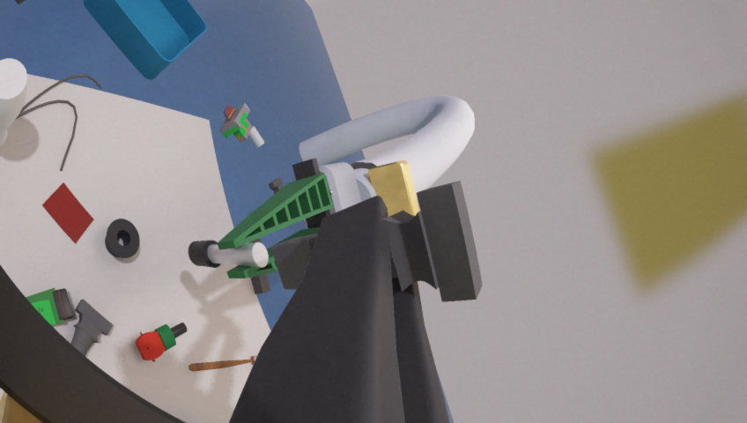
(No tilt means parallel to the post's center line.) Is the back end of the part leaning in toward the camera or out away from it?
away
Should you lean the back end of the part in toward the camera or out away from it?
toward
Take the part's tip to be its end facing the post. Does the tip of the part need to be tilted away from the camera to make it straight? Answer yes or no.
yes
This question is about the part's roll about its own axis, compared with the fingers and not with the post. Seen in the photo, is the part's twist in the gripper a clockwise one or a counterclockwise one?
It's a clockwise twist.
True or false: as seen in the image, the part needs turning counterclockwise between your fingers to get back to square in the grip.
True
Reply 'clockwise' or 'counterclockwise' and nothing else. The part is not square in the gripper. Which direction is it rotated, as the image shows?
clockwise
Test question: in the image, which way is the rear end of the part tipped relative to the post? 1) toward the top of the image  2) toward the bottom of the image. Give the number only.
1
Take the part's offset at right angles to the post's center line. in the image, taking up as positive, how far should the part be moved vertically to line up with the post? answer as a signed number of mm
+3.4 mm
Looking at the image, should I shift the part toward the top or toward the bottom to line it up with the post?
Shift it toward the top of the image.
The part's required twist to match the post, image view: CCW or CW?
CCW
